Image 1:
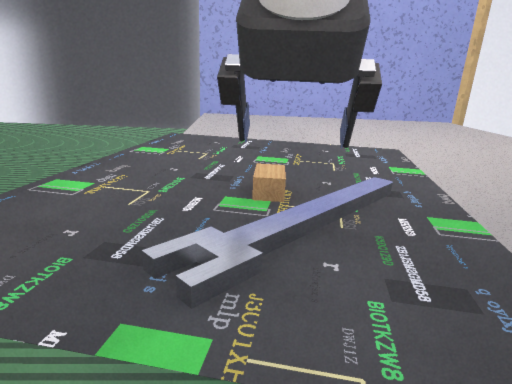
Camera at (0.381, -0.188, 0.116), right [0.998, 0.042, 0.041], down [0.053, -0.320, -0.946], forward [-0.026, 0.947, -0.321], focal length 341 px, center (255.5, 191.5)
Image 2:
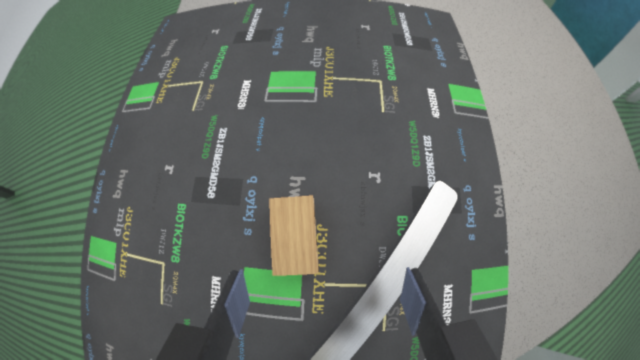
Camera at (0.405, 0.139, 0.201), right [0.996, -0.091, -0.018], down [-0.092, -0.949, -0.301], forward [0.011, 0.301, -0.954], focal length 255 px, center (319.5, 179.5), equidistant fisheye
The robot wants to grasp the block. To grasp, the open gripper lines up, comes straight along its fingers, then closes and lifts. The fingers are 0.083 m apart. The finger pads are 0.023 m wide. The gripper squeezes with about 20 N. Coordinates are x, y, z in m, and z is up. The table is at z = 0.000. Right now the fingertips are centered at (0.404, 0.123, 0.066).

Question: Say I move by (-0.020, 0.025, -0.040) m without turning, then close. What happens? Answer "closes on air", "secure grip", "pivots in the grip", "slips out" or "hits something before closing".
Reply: secure grip

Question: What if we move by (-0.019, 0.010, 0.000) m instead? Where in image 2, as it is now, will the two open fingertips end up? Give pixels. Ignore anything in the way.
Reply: (214, 267) and (367, 270)

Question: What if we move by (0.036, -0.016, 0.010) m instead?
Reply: (316, 317) and (472, 300)

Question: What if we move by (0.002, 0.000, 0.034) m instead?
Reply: (227, 294) and (432, 290)

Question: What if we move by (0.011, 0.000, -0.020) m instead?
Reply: (274, 282) and (410, 277)
